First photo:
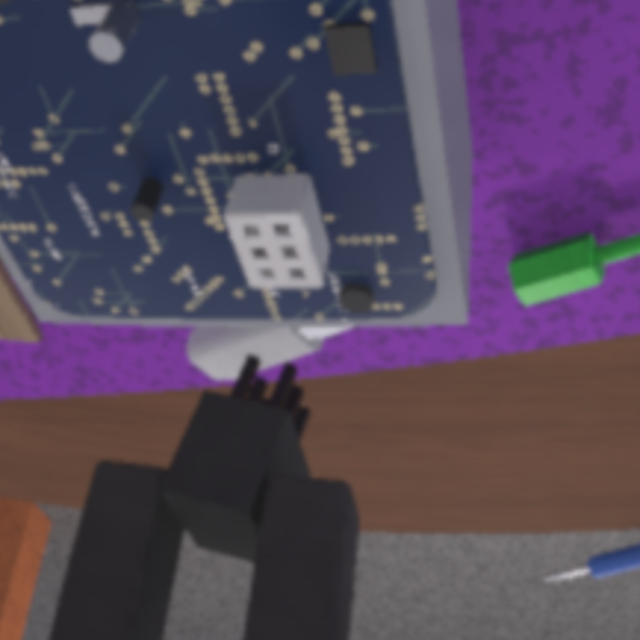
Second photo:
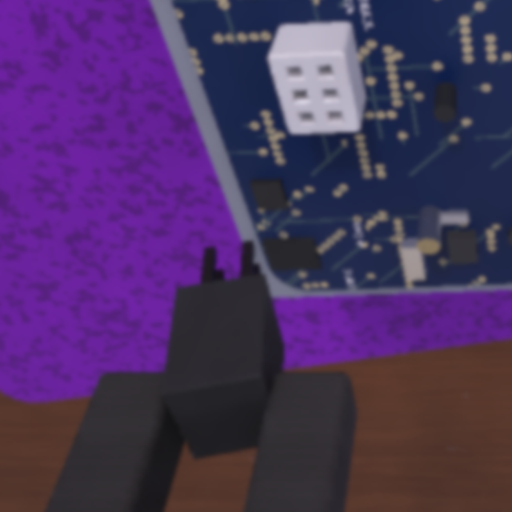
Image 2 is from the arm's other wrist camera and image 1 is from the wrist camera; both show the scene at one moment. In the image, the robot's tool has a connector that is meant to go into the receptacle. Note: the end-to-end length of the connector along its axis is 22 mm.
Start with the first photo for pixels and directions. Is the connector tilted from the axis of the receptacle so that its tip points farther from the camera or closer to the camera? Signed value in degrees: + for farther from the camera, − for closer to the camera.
-3
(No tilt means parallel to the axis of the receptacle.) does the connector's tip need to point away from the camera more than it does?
yes
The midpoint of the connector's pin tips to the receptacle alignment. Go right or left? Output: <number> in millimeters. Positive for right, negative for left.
-4.5
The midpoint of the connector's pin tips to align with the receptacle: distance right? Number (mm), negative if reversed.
-4.5
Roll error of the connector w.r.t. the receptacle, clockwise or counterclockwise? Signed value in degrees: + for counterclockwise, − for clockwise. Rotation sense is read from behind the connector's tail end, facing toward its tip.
-3
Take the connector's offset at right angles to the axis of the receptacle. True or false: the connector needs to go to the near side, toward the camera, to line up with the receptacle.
False
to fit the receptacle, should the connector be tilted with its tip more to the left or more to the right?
left
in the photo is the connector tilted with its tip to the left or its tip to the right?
right
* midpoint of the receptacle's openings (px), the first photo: [274, 253]
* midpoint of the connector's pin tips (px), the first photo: [280, 384]
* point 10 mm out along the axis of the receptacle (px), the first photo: [263, 302]
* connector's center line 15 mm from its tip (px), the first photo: [240, 482]
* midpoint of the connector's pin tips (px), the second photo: [236, 269]
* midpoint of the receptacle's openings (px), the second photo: [315, 95]
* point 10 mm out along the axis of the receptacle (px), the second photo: [304, 137]
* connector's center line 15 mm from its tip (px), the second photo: [229, 365]
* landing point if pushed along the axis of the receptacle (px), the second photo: [280, 127]
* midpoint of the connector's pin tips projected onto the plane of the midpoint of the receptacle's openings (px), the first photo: [311, 221]
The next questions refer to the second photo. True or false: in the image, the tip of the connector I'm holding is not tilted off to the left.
False
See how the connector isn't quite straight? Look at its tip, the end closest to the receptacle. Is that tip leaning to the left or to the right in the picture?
Left
